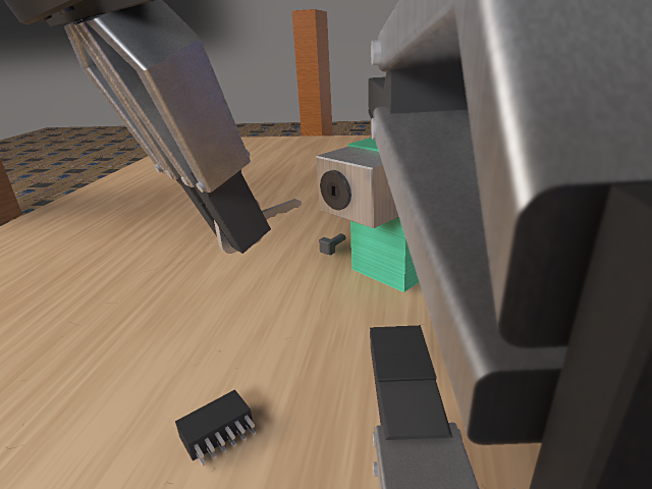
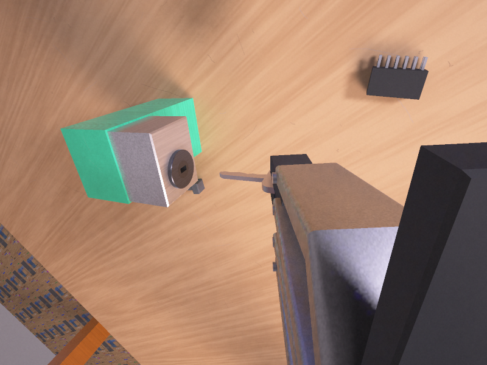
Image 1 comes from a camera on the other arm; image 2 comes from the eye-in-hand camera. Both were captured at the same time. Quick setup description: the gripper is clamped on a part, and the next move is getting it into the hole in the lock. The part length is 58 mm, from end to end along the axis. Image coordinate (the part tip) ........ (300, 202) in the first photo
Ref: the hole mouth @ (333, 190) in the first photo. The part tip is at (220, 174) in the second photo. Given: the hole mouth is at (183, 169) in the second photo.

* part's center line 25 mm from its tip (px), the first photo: (267, 214)
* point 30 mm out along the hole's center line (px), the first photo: (298, 204)
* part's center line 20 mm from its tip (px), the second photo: (249, 176)
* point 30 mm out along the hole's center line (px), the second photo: (223, 172)
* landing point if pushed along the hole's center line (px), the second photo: (183, 170)
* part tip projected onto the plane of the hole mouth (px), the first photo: (332, 190)
